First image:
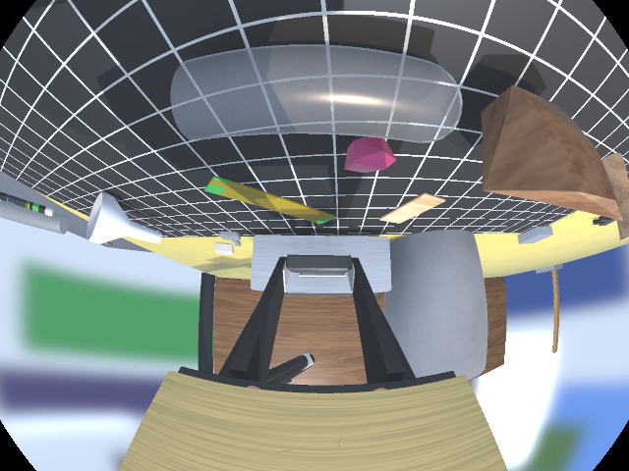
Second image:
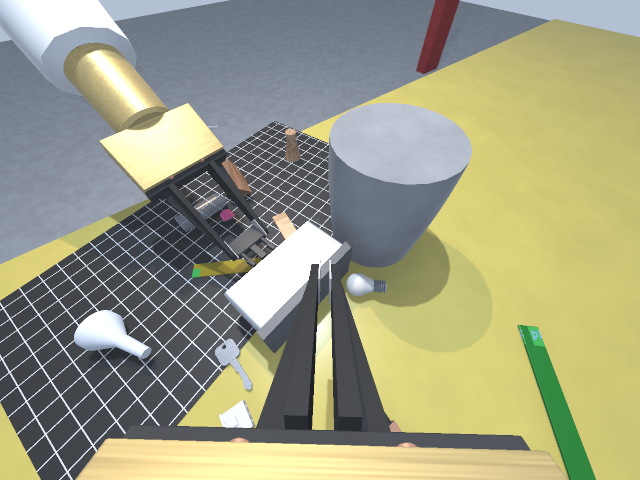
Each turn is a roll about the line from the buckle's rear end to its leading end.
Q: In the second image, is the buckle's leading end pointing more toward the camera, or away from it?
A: Toward
